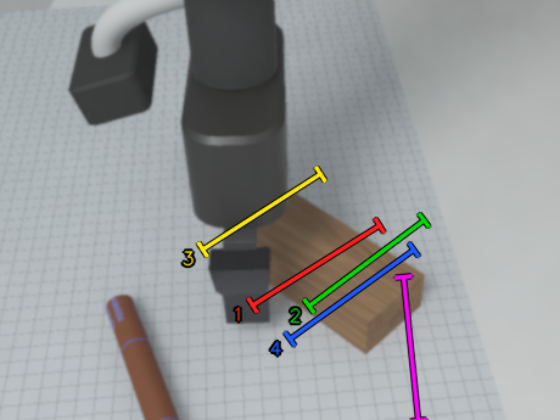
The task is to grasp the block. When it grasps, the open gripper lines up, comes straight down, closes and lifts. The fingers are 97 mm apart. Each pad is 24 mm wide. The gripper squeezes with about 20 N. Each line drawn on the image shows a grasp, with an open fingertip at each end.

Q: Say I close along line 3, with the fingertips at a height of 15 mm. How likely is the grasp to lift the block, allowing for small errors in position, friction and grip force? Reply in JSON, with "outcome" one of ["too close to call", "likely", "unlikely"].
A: {"outcome": "unlikely"}
